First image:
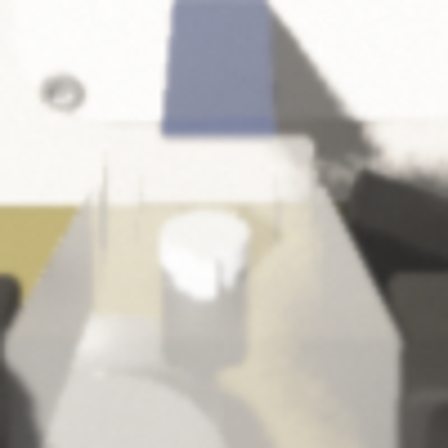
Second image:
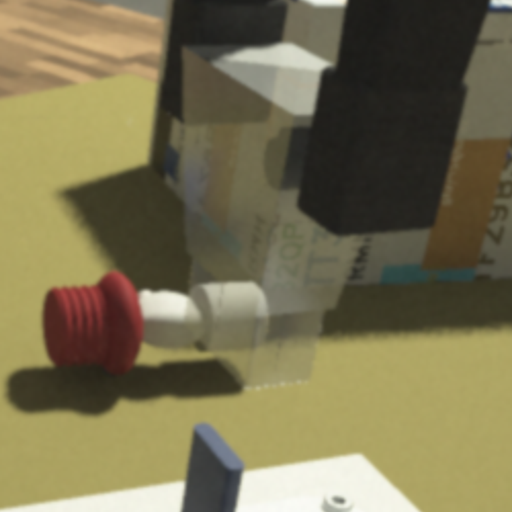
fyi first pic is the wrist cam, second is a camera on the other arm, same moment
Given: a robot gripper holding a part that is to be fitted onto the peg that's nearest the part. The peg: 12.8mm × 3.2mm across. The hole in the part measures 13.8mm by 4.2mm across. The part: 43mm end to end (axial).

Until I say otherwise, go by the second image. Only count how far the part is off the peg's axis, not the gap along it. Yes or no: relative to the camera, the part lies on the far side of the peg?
Yes
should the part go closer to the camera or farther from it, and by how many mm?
closer to the camera, 1.7 mm
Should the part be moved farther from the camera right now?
No
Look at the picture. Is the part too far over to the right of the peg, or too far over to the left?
right
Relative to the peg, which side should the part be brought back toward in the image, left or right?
Left
